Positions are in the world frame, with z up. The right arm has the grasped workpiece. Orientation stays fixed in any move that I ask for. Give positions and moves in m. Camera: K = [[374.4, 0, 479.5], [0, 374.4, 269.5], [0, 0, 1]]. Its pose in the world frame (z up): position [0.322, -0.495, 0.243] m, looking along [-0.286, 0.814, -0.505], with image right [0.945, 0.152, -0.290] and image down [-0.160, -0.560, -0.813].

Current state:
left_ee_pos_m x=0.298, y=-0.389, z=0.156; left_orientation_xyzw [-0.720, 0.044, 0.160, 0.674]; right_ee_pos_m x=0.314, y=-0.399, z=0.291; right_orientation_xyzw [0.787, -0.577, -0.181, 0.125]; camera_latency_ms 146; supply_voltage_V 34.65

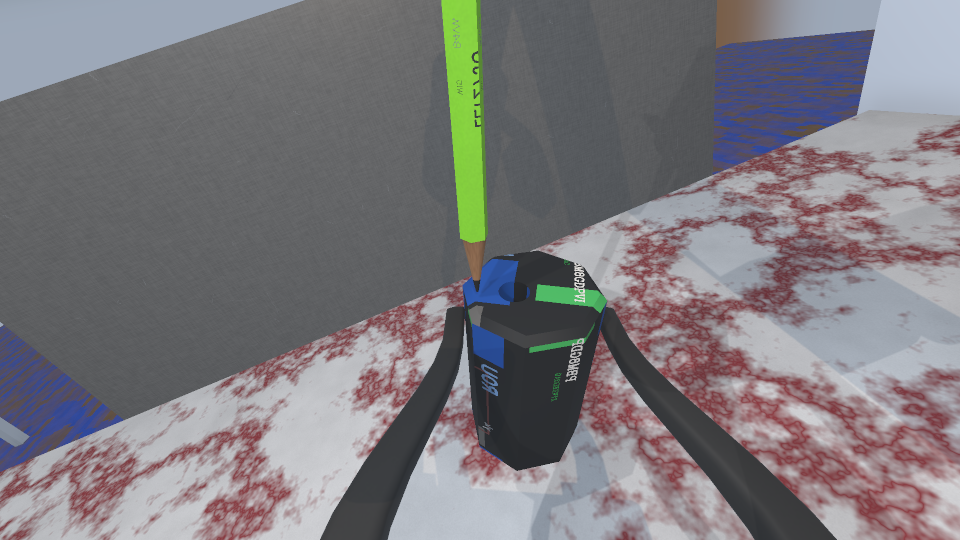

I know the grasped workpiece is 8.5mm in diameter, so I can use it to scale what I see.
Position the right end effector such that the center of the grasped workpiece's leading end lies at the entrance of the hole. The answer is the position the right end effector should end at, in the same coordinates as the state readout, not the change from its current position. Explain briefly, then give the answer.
Now at x=0.314, y=-0.399, z=0.291
Move by x=0.011, y=0.004, z=-0.005
x: 0.314 + 0.011 = 0.325
y: -0.399 + 0.004 = -0.395
z: 0.291 - 0.005 = 0.286
=> x=0.325, y=-0.395, z=0.286

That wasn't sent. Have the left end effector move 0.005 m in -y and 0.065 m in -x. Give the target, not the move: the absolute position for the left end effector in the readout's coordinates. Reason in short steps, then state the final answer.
Now at x=0.298, y=-0.389, z=0.156
Move by x=-0.065, y=-0.005, z=0.000
x: 0.298 - 0.065 = 0.233
y: -0.389 - 0.005 = -0.394
z: 0.156 + 0.000 = 0.156
=> x=0.233, y=-0.394, z=0.156
